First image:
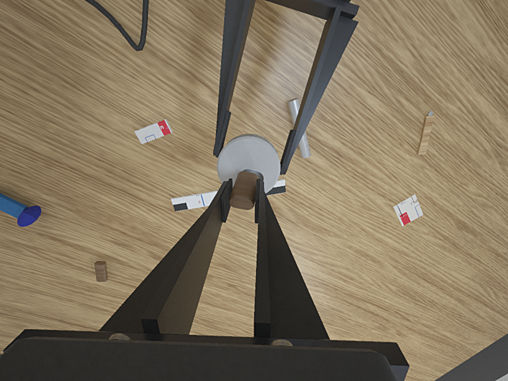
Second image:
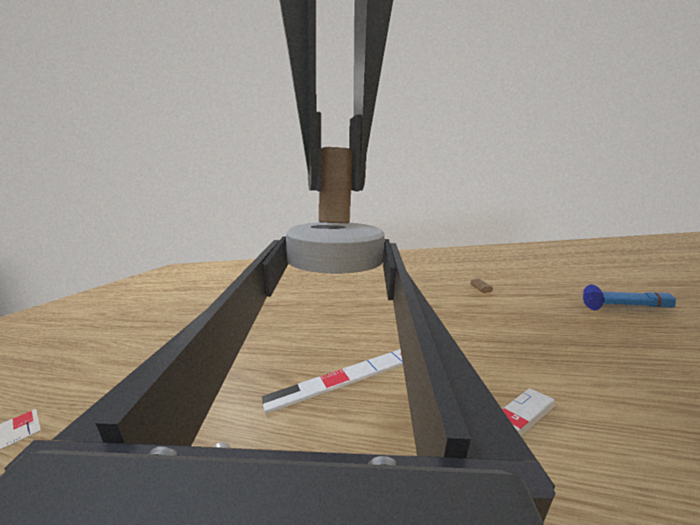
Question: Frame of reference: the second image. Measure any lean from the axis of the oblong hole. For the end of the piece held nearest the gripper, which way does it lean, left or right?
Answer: right
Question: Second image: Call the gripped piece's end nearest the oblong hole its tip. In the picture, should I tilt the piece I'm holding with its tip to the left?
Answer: No
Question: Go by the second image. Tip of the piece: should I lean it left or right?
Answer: Right.
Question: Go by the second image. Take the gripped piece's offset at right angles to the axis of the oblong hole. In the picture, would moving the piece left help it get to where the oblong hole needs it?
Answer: Yes
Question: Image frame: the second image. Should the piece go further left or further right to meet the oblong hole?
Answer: left
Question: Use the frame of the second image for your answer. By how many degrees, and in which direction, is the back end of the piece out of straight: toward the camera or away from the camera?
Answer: 9°, away from the camera
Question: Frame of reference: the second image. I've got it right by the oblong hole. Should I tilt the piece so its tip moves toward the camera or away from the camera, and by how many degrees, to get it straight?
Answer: Tip away from the camera, 9°
